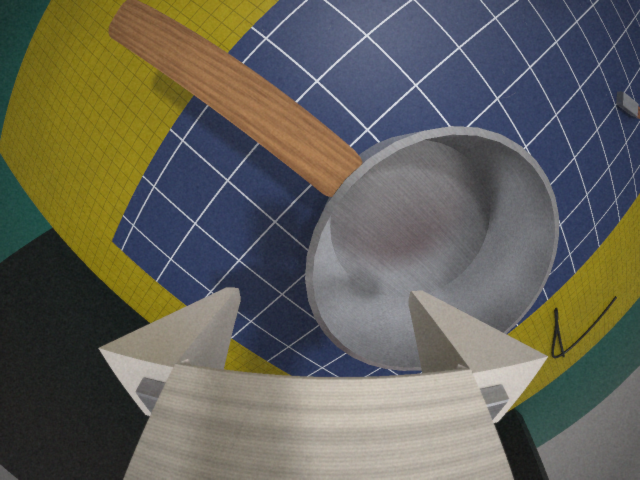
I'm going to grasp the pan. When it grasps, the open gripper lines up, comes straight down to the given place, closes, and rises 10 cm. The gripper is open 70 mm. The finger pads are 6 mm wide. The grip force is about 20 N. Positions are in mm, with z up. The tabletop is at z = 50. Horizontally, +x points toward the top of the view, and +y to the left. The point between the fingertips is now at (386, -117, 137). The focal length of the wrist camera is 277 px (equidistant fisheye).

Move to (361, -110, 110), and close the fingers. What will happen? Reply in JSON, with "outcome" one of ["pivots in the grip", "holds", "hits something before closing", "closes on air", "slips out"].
{"outcome": "pivots in the grip"}

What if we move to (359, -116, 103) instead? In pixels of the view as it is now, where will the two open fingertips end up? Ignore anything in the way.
(261, 295) and (385, 297)

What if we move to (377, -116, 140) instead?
(238, 313) and (404, 316)

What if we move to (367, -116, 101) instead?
(259, 282) and (385, 284)

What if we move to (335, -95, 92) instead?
(237, 312) and (344, 317)
